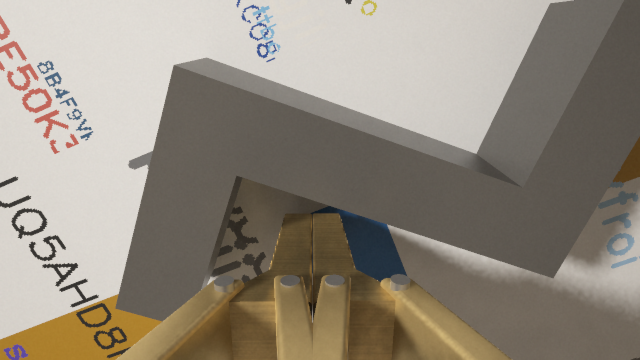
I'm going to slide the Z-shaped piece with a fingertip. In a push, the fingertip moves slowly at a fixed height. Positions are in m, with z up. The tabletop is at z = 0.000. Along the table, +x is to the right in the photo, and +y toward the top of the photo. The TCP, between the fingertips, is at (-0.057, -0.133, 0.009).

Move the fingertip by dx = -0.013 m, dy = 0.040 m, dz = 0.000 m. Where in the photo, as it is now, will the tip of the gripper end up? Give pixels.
(268, 120)

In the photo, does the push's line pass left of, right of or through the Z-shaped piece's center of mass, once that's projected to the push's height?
Left of it

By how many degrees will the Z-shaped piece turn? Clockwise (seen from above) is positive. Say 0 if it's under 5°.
17

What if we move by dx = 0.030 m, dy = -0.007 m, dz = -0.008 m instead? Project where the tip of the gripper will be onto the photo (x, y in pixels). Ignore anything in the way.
(395, 242)
